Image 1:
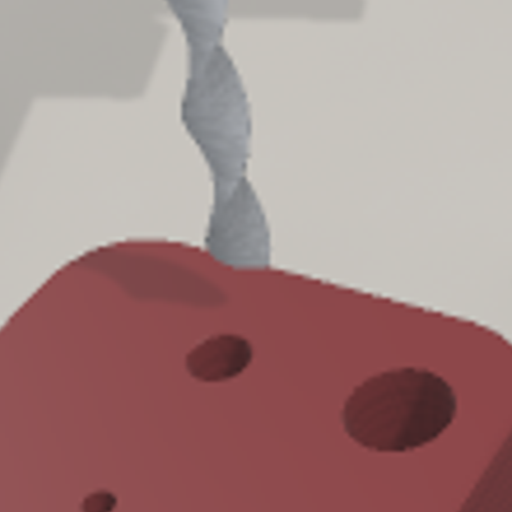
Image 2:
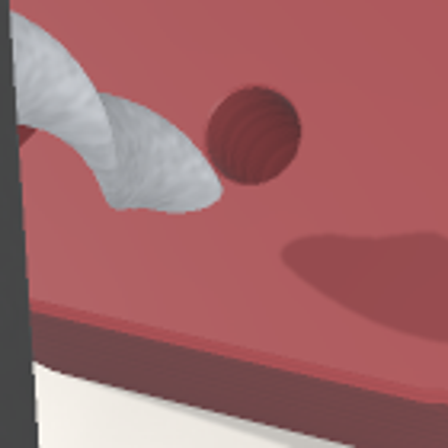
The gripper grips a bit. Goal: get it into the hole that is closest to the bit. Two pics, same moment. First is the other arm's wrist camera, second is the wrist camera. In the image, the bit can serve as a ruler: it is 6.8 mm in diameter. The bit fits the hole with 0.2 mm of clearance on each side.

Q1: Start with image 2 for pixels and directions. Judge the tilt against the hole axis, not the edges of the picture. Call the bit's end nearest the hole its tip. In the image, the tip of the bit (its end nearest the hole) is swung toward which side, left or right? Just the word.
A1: right
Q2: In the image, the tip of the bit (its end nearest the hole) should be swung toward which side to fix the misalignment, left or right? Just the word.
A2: left
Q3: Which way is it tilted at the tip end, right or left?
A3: right
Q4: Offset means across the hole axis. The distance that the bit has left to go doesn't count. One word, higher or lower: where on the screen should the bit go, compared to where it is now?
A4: higher
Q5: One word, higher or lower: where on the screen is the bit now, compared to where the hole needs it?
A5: lower
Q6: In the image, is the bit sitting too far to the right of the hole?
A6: No
